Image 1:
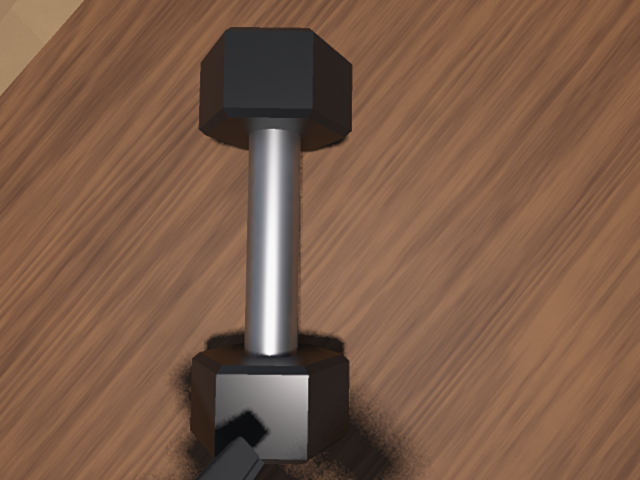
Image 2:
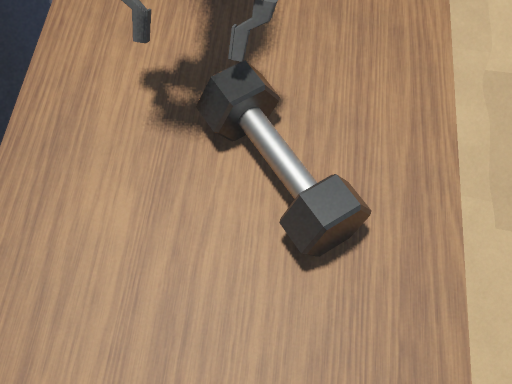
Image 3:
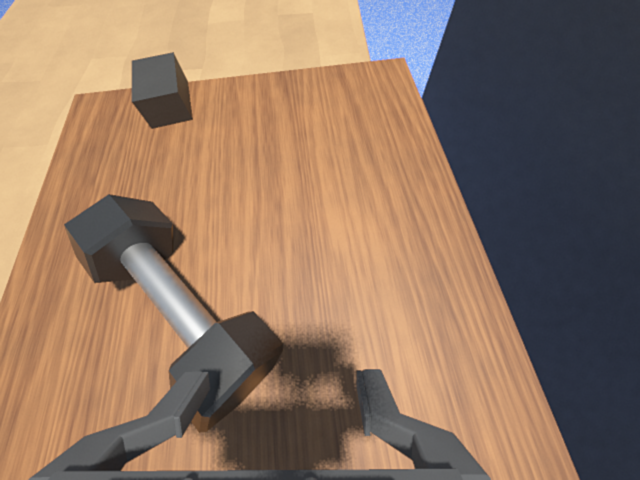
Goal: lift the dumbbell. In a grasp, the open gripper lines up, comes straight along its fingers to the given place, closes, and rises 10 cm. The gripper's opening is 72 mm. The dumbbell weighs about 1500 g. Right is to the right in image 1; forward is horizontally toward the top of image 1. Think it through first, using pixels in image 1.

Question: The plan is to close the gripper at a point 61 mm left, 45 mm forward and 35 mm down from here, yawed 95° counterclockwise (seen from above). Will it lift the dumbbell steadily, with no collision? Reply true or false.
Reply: Open fingertips: (126, 452) and (240, 319)
Their height above the table: 49 mm
Way in: clear.
The fingers overlap it by 20 mm from their tips.
They meet a corner or a slope.
That's too steep for friction to hold.
Answer: false
